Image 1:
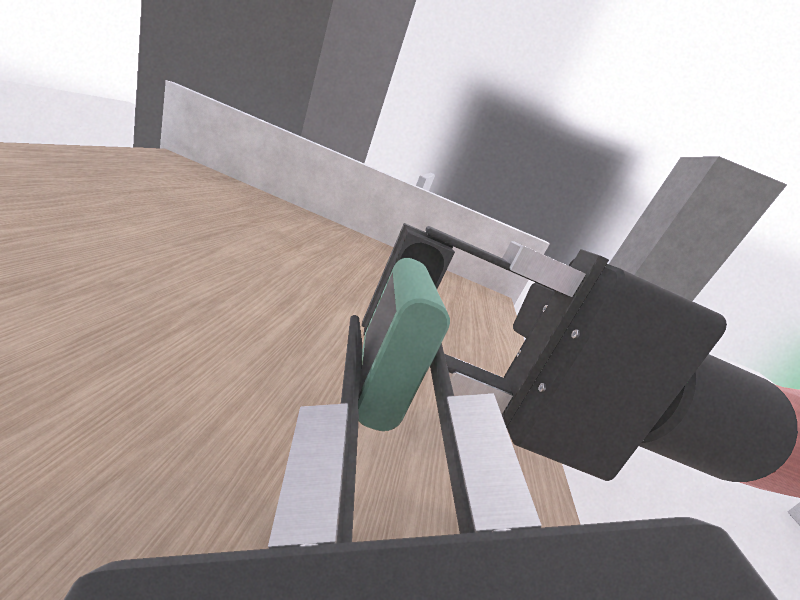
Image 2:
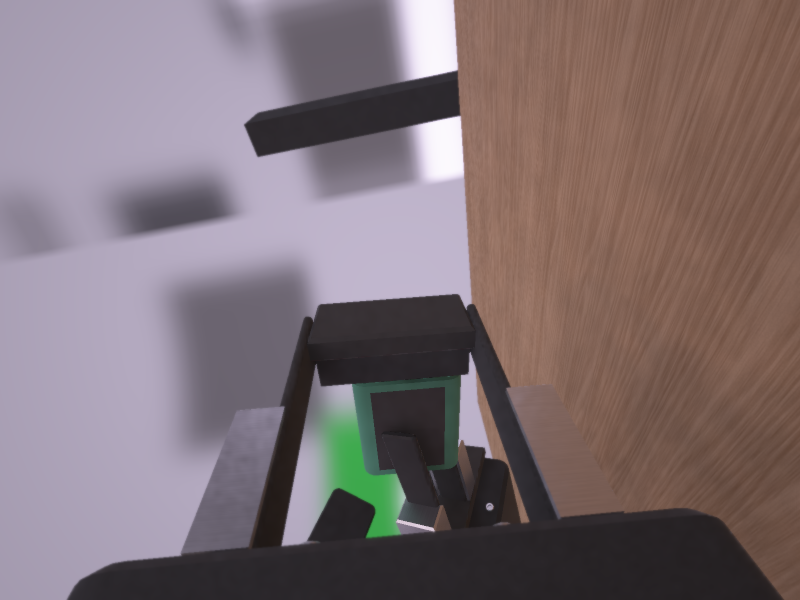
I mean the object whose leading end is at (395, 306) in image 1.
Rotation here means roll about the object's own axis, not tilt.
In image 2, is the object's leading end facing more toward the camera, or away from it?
toward

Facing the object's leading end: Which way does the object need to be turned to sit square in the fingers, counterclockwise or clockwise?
clockwise

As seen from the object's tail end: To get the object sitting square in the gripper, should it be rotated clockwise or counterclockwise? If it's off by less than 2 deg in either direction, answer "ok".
counterclockwise

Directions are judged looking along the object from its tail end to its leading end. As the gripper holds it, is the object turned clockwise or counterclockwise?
clockwise
